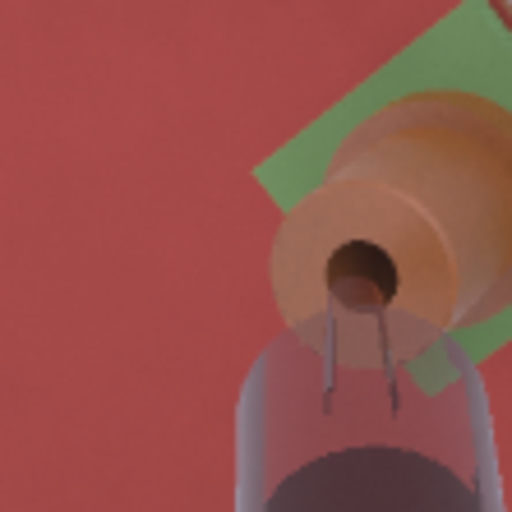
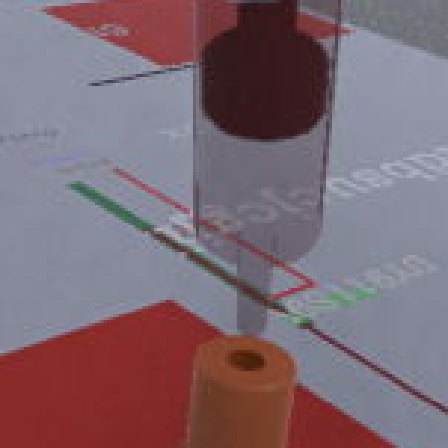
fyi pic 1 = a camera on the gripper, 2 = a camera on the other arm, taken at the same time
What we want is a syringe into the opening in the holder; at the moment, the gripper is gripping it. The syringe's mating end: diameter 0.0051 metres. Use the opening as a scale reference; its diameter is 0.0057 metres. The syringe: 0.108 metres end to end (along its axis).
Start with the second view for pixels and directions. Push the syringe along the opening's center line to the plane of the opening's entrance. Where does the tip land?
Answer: [247, 365]
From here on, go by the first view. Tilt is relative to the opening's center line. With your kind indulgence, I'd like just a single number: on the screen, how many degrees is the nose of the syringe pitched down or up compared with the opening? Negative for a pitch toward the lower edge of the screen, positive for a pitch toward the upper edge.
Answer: +7°
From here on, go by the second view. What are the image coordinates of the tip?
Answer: [251, 326]
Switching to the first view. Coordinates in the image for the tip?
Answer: [354, 302]
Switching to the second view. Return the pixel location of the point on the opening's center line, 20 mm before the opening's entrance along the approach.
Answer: [262, 235]
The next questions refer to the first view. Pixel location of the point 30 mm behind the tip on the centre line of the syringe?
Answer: [367, 480]
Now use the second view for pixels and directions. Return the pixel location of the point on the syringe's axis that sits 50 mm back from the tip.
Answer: [266, 40]
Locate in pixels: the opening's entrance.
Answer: [246, 360]
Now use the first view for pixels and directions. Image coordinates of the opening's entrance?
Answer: [361, 277]
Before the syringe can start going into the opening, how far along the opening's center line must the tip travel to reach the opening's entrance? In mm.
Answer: 6.3 mm
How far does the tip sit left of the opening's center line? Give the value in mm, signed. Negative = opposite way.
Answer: -1.4
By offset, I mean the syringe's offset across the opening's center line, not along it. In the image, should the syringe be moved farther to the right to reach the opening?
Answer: No
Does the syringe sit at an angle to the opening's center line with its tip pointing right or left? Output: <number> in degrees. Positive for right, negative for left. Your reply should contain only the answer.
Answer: -19
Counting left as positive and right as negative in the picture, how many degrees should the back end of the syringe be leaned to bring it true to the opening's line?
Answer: 19°
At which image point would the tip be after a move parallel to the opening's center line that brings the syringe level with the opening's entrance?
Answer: [380, 279]
